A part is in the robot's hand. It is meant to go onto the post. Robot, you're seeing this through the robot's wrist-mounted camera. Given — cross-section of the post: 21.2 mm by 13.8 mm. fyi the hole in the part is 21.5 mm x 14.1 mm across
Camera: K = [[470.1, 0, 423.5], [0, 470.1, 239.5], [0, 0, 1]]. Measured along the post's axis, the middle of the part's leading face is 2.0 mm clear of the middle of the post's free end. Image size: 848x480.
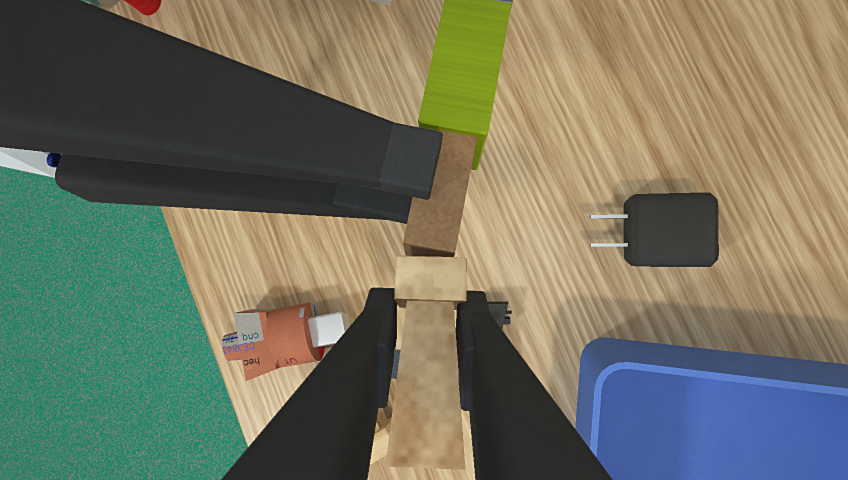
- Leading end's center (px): [431, 265]
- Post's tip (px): [428, 255]
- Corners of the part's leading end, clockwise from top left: [395, 255], [467, 257], [460, 273], [401, 272]
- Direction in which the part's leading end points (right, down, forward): [0.03, -0.97, 0.24]
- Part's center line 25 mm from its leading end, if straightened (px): [413, 353]
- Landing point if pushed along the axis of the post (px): [432, 258]
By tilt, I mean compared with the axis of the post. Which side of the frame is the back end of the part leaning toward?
Right
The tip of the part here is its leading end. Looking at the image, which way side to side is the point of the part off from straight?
Left
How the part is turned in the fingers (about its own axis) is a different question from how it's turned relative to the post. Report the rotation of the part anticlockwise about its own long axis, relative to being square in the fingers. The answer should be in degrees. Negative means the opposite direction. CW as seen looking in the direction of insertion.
0
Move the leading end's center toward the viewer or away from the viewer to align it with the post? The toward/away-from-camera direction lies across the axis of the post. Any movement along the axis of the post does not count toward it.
Toward
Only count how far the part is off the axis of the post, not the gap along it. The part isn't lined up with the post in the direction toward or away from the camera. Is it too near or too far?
Too far
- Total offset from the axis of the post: 2.9 mm
